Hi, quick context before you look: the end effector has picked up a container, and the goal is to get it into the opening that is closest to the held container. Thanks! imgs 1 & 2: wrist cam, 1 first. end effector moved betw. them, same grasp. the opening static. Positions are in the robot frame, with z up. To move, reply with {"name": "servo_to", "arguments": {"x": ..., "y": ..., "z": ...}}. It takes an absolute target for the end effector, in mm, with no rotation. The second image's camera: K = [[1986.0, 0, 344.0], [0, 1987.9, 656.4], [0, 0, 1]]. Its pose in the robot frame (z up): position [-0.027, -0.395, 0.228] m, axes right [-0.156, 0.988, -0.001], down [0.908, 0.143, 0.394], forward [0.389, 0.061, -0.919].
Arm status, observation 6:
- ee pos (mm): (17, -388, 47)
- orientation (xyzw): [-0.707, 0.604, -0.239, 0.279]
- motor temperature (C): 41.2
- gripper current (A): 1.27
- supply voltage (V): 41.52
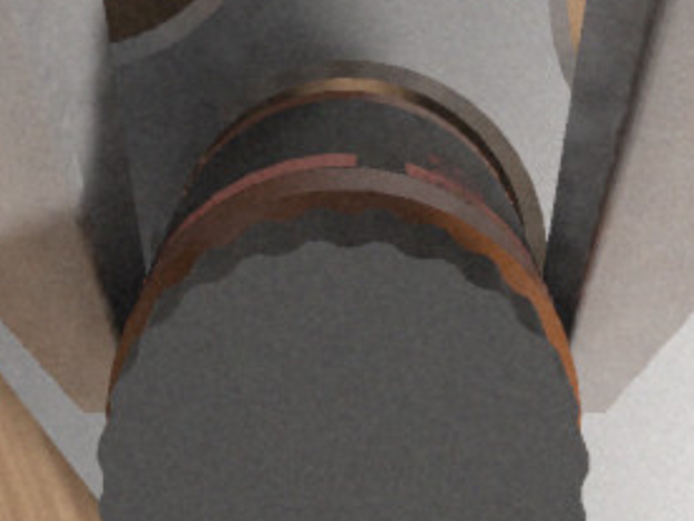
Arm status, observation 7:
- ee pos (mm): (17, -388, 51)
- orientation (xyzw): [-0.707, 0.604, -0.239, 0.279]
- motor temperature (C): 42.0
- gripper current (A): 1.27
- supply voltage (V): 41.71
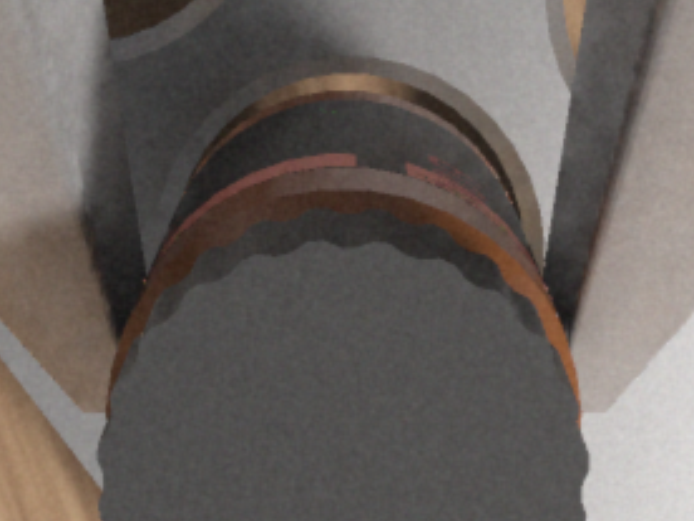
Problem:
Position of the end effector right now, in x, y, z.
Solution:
(17, -388, 51)
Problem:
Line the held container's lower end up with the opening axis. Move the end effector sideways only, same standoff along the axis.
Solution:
{"name": "servo_to", "arguments": {"x": 17, "y": -388, "z": 51}}
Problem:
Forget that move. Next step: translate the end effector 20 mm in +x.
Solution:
{"name": "servo_to", "arguments": {"x": 37, "y": -388, "z": 51}}
